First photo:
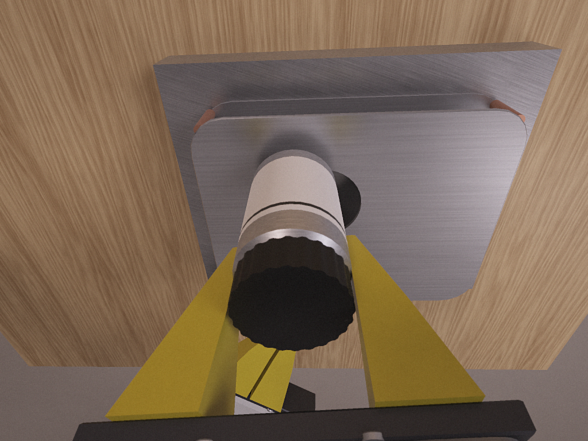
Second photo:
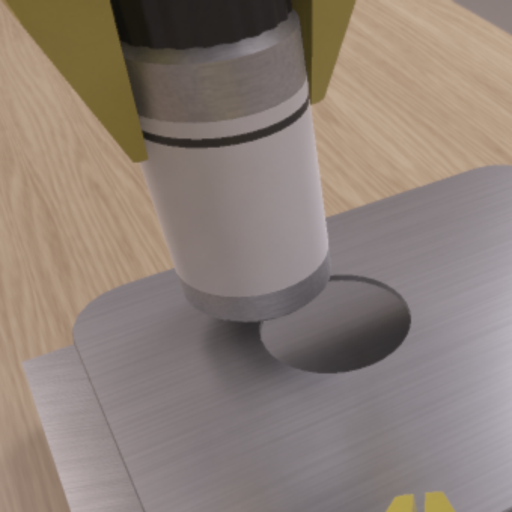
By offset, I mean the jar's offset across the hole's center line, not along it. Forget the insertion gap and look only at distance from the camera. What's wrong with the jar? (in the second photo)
Too far from the camera.

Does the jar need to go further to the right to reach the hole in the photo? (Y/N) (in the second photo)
Y
